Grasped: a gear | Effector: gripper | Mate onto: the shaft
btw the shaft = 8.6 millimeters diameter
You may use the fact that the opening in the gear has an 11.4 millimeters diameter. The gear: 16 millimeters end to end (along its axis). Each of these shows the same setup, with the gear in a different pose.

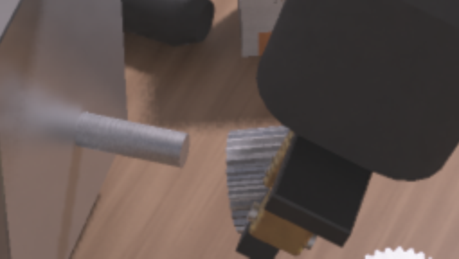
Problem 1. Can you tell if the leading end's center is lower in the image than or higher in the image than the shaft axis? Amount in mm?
Lower, 4.9 mm
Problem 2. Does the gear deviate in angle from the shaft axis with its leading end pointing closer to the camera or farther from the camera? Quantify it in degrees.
Closer, 3 deg
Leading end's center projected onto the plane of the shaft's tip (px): [181, 170]

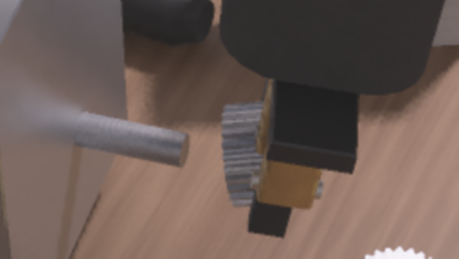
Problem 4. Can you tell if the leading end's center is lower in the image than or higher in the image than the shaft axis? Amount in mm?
Higher, 1.1 mm
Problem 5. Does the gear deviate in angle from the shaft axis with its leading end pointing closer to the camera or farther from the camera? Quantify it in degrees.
Closer, 2 deg
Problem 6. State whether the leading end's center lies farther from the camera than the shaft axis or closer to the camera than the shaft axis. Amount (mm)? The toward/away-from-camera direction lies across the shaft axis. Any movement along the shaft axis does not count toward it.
Closer, 2.3 mm
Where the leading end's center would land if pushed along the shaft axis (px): [183, 146]

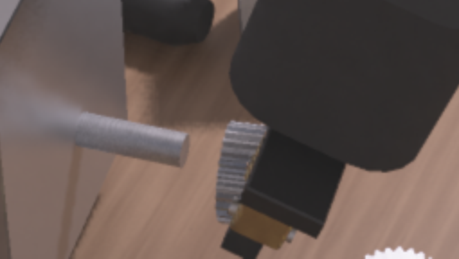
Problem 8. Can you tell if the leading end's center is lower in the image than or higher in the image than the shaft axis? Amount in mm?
Lower, 3.1 mm
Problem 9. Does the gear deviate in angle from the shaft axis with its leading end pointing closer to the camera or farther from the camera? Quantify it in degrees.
Closer, 3 deg
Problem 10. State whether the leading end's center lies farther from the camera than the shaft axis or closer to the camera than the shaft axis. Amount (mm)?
Farther, 5.4 mm
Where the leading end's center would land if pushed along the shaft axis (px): [187, 164]

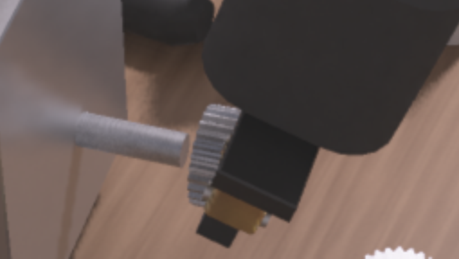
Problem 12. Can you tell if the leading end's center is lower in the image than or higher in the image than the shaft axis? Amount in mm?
0.0 mm
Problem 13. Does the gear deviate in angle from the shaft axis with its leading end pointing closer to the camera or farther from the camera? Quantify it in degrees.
0 deg
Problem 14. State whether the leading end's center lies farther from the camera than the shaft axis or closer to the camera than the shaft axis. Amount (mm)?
0.0 mm
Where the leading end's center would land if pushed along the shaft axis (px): [184, 150]

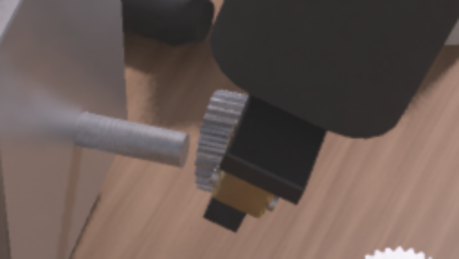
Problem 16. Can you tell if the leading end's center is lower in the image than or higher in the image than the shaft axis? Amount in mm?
Higher, 3.9 mm
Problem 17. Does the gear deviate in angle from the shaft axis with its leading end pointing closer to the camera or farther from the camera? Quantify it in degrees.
0 deg
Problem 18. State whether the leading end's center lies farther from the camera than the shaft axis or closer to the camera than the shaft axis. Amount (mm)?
Farther, 3.6 mm
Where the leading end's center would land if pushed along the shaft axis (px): [191, 135]
